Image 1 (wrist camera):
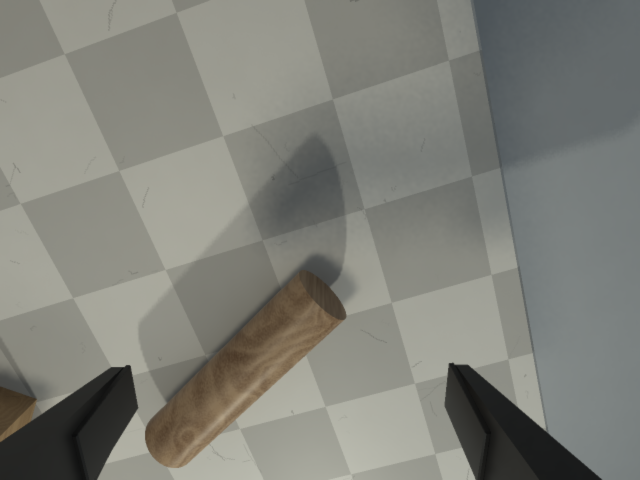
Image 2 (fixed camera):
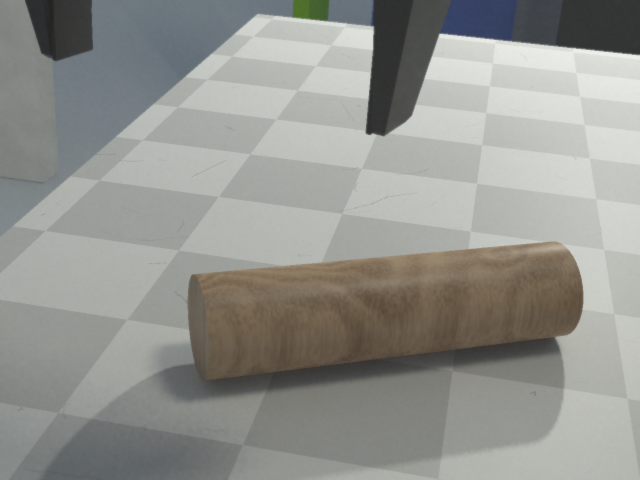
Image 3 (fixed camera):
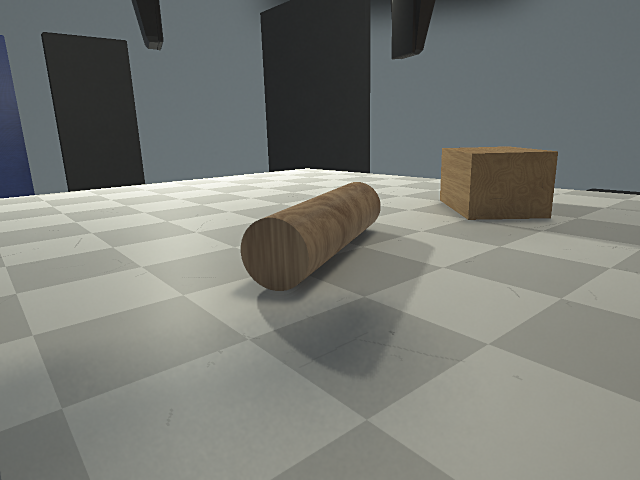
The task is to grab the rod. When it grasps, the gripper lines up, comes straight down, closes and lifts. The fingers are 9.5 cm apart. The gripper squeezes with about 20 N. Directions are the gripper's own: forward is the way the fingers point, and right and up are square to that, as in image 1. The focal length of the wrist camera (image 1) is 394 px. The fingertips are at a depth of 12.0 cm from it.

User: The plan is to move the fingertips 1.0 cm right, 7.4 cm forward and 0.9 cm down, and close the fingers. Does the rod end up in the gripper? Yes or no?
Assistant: No
